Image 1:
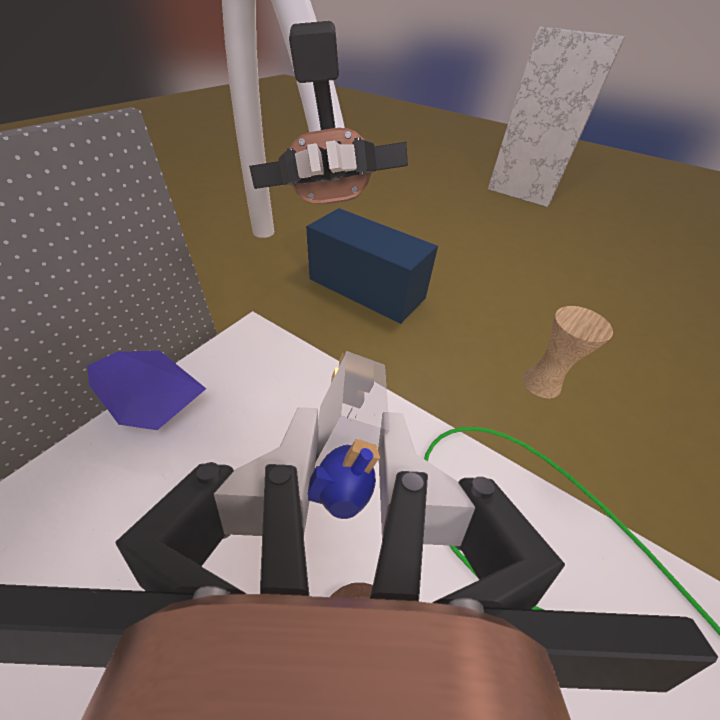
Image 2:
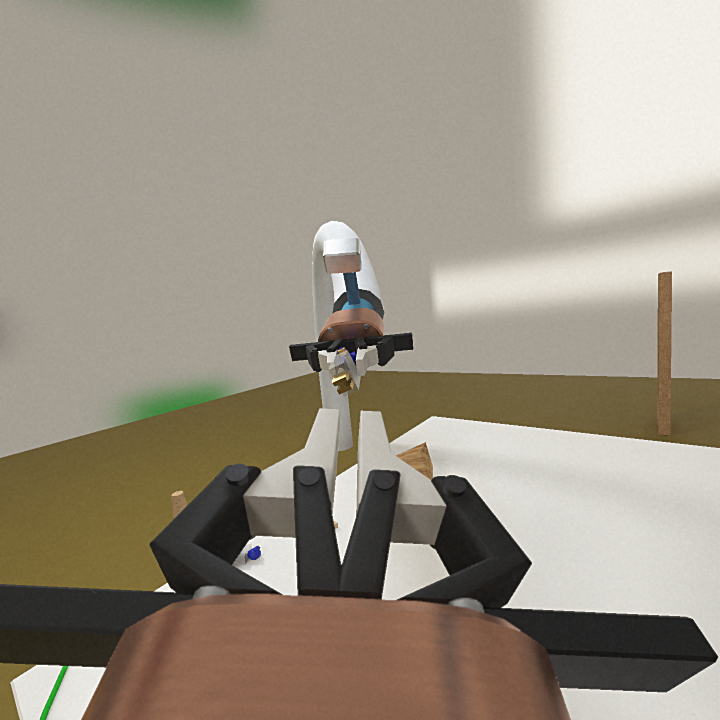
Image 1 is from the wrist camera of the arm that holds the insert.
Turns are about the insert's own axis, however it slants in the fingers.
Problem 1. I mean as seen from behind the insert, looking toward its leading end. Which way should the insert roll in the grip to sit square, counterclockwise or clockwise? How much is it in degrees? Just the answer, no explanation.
19.8 degrees counterclockwise
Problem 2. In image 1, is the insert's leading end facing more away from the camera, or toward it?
away
